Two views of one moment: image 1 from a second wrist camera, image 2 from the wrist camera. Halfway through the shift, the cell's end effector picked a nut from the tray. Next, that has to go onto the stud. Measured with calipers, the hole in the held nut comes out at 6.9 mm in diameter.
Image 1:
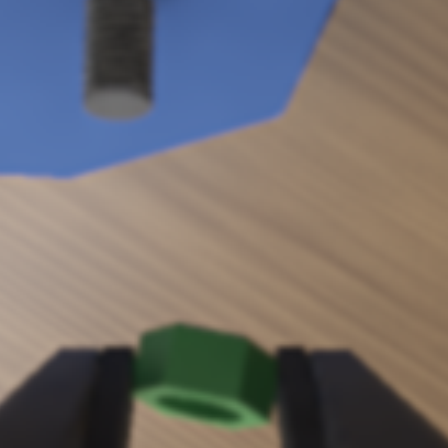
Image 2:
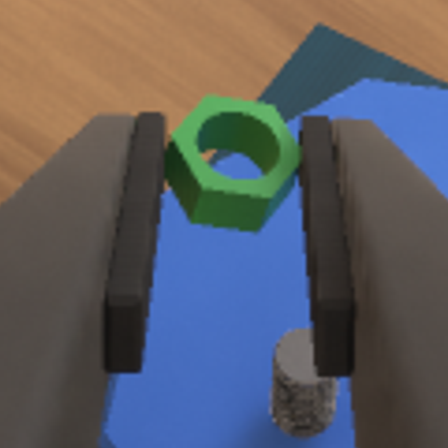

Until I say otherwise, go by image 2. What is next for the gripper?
Tilt the nut's tail end 11.1 degrees left, pivoting on its leading end. Move the nut 7.5 mm right and 5.3 mm towards the camera. Then slide it straight on.
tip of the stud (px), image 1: (117, 107)
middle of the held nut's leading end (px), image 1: (211, 344)
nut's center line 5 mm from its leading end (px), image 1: (199, 407)
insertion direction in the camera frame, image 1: [0.02, -0.89, 0.45]
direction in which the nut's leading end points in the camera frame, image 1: [0.21, -0.89, 0.41]
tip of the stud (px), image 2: (306, 355)
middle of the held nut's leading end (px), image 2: (225, 183)
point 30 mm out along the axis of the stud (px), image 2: (322, 145)
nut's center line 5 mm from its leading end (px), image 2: (238, 146)
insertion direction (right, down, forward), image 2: [-0.02, 0.68, 0.73]
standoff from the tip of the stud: 17.5 mm
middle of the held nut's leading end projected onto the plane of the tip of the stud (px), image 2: (224, 299)
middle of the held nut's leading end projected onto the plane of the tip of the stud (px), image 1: (209, 135)
